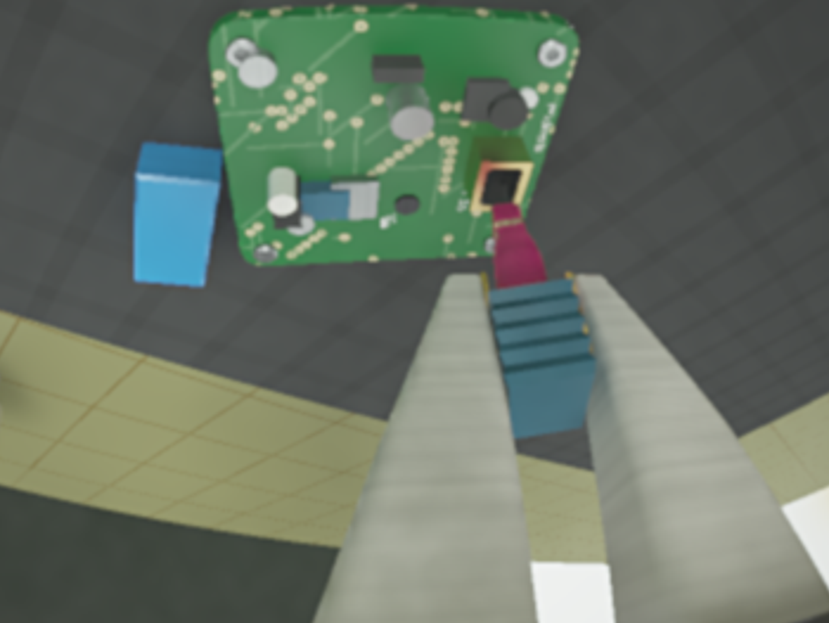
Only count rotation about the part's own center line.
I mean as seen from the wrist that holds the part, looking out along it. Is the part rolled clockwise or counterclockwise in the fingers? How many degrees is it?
counterclockwise, 13.7 degrees
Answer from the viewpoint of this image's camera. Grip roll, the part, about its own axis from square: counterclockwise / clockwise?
counterclockwise
